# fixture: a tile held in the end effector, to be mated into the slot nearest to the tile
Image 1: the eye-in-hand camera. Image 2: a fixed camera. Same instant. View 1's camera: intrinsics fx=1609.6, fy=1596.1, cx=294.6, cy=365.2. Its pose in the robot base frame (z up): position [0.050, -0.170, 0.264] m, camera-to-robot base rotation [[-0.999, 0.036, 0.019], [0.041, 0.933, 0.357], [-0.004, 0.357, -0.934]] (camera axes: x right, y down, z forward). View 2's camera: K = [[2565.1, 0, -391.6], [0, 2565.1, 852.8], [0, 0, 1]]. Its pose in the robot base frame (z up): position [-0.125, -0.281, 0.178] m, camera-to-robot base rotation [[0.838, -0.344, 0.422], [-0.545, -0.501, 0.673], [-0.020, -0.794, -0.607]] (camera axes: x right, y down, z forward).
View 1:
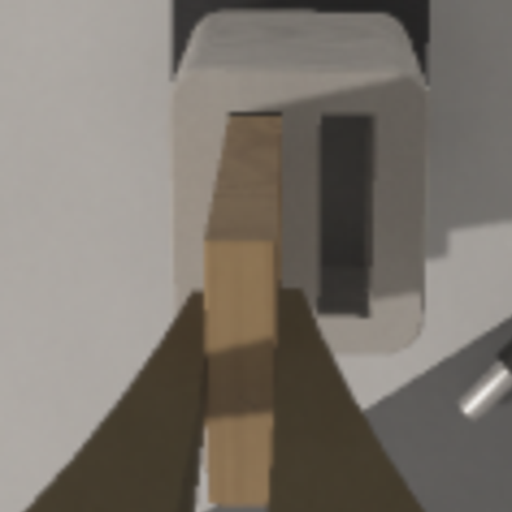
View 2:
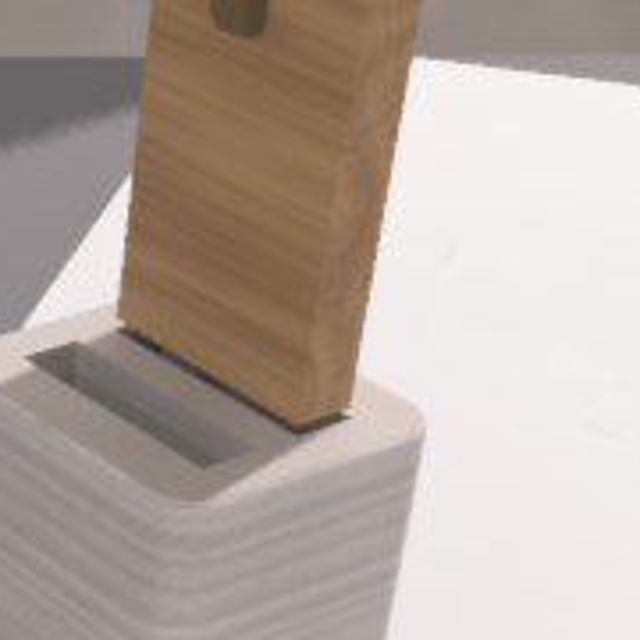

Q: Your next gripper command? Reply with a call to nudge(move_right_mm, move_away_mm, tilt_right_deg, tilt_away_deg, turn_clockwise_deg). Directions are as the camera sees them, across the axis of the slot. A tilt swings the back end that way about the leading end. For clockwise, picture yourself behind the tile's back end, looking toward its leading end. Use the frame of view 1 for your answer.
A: nudge(0.0, -0.2, 0, 1, 0)
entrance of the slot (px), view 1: (255, 216)
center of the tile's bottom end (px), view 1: (255, 220)
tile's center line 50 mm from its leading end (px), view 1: (243, 344)
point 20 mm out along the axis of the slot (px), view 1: (250, 260)
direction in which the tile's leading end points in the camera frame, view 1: [0.00, -0.35, 0.94]
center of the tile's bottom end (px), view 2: (229, 363)
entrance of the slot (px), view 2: (228, 372)
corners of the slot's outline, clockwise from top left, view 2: (113, 329), (166, 313), (352, 418), (297, 437)
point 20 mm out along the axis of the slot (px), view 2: (254, 189)
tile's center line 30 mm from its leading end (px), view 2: (269, 81)
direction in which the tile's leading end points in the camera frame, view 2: [0.02, 0.79, 0.62]
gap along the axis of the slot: 1 mm
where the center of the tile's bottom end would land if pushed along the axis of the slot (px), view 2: (227, 371)
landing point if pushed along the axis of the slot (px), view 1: (255, 218)
